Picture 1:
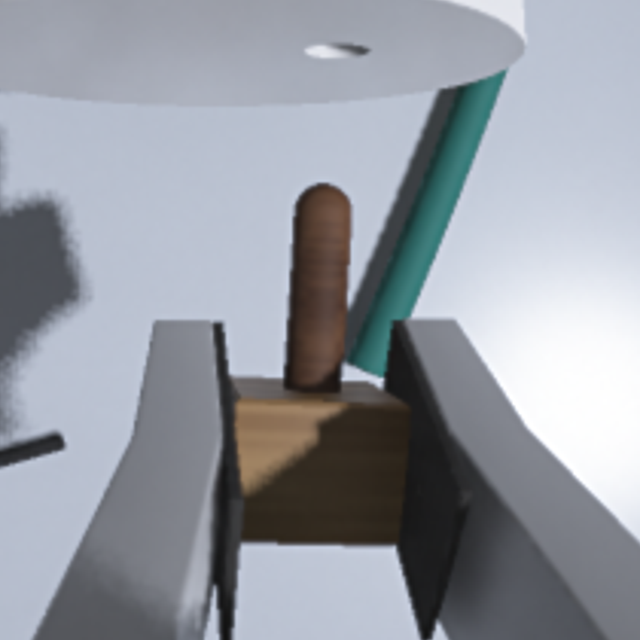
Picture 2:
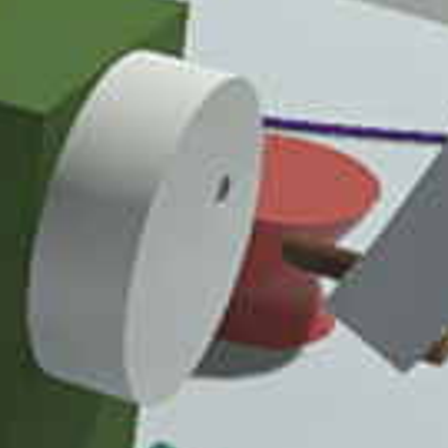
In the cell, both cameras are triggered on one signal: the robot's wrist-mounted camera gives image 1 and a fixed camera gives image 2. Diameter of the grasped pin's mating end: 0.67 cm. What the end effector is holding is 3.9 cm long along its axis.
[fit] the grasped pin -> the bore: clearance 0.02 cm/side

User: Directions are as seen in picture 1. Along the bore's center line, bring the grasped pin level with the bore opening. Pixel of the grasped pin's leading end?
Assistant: (322, 64)
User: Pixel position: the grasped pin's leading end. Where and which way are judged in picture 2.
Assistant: (281, 245)
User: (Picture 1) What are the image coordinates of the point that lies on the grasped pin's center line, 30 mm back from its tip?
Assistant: (307, 446)
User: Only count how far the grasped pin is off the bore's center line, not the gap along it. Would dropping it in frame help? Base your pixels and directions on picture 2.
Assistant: No
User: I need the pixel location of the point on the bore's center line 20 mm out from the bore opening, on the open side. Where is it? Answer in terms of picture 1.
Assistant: (340, 238)
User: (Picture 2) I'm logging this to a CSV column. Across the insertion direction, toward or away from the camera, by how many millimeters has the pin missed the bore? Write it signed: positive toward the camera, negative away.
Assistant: -3
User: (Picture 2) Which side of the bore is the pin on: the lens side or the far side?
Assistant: the far side
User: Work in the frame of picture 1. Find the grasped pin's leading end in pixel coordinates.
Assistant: (324, 183)
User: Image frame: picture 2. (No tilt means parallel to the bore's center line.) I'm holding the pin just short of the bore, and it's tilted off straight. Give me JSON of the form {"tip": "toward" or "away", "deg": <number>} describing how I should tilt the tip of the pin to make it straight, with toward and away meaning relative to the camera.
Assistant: {"tip": "toward", "deg": 3}
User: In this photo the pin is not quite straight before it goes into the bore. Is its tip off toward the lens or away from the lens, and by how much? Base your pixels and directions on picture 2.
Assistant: Away from the lens, 3°
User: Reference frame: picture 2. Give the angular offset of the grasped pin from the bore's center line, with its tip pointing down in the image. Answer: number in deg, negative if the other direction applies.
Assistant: -2
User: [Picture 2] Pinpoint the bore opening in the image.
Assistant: (223, 192)
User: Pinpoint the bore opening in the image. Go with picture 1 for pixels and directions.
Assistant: (337, 51)
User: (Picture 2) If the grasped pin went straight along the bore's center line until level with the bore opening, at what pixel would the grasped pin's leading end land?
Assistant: (217, 226)
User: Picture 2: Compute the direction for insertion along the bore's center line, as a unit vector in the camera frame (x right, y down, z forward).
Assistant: [-0.88, -0.27, 0.39]
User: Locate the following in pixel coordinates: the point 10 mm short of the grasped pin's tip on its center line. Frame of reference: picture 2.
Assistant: (328, 260)
